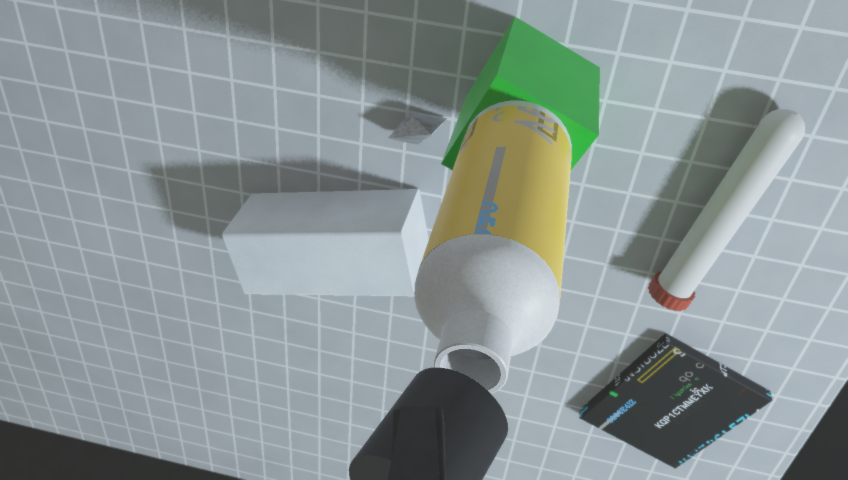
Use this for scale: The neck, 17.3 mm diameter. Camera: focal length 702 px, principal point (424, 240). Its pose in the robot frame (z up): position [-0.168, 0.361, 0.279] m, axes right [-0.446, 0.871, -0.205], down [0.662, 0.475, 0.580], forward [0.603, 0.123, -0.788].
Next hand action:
Tilt the held cap's back end 17 degrees to the right and 3 degrees toward the viewer, pivoting on its leading end. Shift the held cap 0.7 mm to the right and 1.9 mm away from the viewer. Then guide it straight on.
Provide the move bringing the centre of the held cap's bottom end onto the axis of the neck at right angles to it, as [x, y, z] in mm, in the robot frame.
[1.5, 1.4, 0.0]
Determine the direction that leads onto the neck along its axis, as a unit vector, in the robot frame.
[0.00, 0.00, -1.00]
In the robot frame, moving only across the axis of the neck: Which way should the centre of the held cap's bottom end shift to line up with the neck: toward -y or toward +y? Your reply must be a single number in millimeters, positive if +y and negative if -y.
1.4
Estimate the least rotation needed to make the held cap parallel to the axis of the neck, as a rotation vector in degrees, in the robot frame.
[-15, -9, 0]
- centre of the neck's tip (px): (470, 371)
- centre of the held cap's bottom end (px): (459, 408)
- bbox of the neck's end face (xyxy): [433, 343, 507, 396]
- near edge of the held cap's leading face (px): (465, 373)
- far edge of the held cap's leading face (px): (453, 439)
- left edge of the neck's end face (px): (433, 362)
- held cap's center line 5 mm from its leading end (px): (448, 424)
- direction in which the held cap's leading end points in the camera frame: [0.49, -0.54, 0.69]
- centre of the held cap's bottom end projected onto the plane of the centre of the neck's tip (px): (468, 364)
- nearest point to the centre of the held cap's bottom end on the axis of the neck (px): (461, 414)
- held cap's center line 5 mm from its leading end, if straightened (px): (455, 426)
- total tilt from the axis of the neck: 18 degrees
